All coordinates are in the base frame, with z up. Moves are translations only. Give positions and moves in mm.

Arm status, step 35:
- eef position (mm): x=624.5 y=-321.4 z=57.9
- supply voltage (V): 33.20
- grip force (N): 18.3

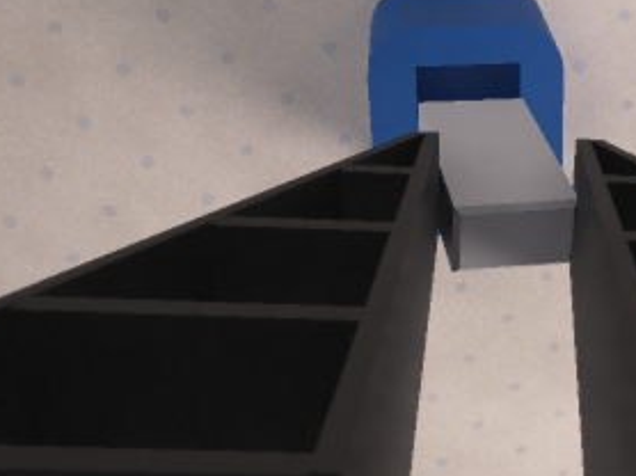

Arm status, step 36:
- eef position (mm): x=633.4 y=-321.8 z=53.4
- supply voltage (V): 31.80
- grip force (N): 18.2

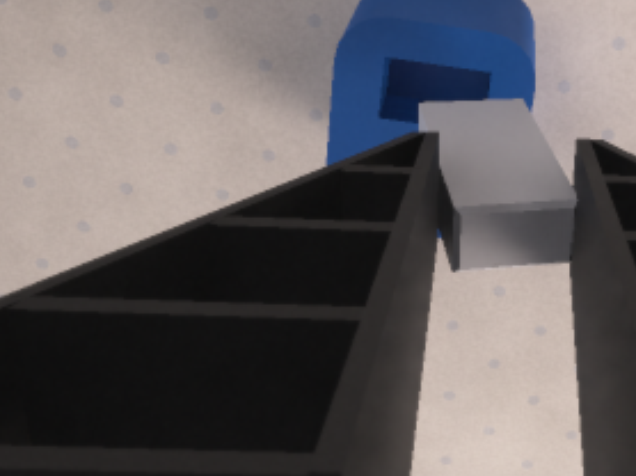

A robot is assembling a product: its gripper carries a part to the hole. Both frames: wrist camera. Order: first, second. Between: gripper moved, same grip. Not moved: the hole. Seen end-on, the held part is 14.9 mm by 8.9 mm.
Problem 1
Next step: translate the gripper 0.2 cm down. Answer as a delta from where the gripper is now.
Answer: x=0.0 y=0.0 z=-2.0
